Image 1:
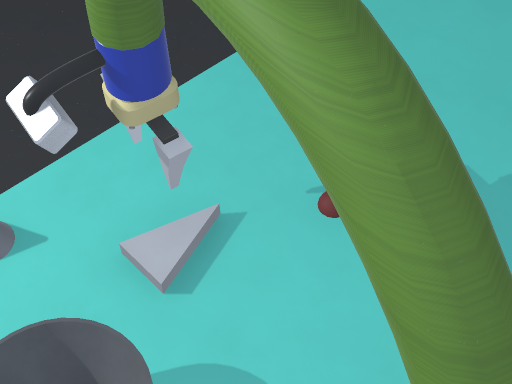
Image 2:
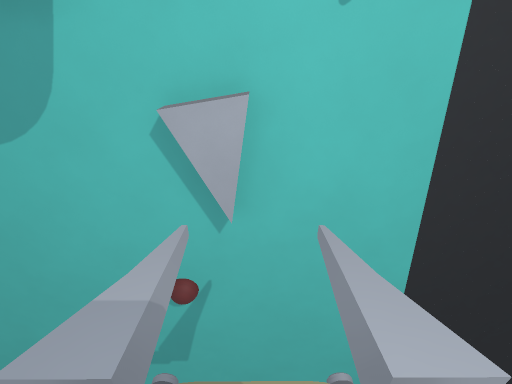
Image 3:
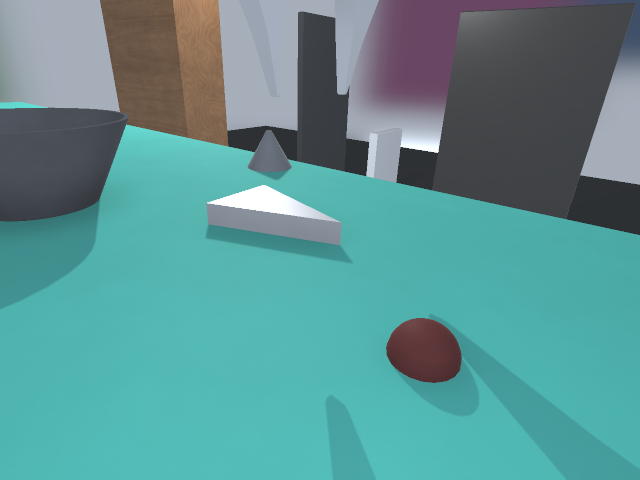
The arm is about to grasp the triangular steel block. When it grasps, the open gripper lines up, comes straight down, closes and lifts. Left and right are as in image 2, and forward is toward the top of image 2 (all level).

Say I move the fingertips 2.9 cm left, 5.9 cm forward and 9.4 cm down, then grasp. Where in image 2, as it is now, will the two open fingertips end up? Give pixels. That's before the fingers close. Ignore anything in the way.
(167, 83) and (258, 84)

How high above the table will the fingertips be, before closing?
0.2 cm

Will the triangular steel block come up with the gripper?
No.

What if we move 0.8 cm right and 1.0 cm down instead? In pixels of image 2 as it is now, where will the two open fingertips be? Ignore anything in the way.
(206, 218) and (327, 218)

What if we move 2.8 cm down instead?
(198, 201) and (307, 202)

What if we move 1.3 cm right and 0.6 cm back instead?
(215, 239) and (342, 239)

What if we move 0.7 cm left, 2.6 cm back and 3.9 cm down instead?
(196, 227) and (291, 227)

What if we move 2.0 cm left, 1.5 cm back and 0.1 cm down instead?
(153, 251) and (275, 251)

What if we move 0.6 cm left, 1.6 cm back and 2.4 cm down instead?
(189, 227) and (296, 227)

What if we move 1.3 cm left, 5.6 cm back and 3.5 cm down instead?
(190, 264) and (280, 264)

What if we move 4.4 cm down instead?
(203, 189) and (302, 189)
